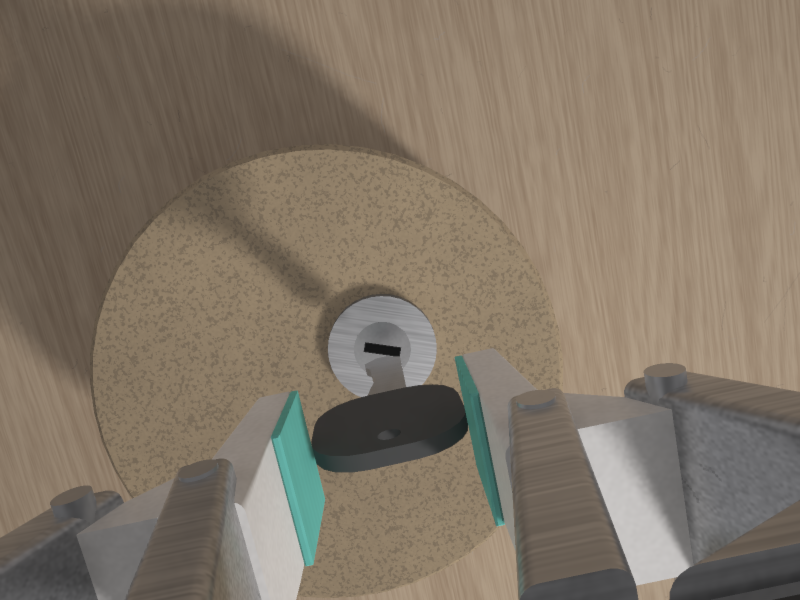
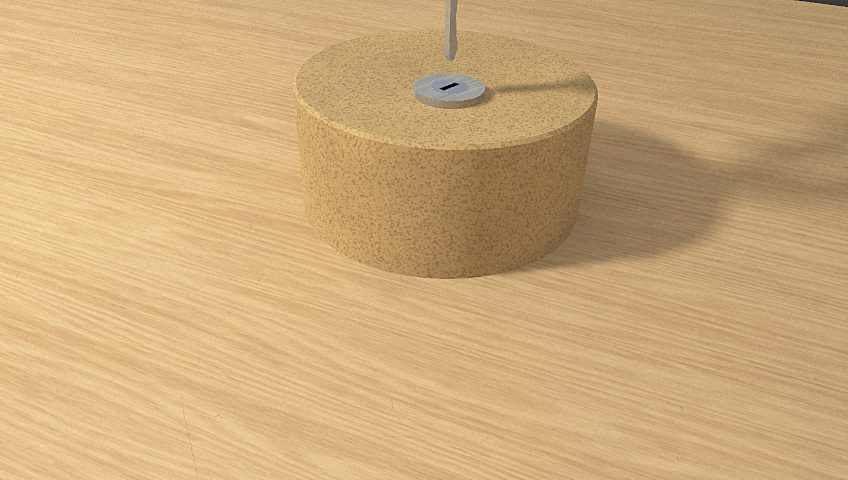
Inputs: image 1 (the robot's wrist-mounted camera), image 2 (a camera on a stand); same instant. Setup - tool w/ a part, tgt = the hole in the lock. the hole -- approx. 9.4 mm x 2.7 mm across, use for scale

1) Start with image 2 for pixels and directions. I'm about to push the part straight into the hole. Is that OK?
Not yet. Turn the part 20.8° clockwise, as seen from its rear end. Then guide it straight in.
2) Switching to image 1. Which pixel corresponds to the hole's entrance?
(382, 349)
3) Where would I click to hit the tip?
(382, 360)
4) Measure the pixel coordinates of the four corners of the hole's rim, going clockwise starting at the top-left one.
(365, 342), (401, 347), (399, 357), (363, 351)
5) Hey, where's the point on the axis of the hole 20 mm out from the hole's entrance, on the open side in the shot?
(382, 372)
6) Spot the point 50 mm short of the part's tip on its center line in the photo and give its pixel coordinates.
(391, 445)
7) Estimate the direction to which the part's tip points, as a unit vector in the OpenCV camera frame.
[-0.06, -0.18, 0.98]
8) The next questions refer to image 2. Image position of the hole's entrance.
(449, 86)
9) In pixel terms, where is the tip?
(450, 59)
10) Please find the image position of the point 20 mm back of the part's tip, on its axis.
(452, 7)
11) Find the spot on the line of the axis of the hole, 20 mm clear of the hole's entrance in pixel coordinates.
(451, 36)
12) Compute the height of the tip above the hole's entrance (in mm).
11 mm
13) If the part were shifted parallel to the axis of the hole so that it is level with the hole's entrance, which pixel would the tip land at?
(449, 86)
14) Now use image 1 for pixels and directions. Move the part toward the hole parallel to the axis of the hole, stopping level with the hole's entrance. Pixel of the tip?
(382, 349)
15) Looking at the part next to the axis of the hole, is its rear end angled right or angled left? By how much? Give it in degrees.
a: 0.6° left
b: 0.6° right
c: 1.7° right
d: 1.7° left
c
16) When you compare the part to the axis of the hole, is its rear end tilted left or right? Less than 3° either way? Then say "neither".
neither
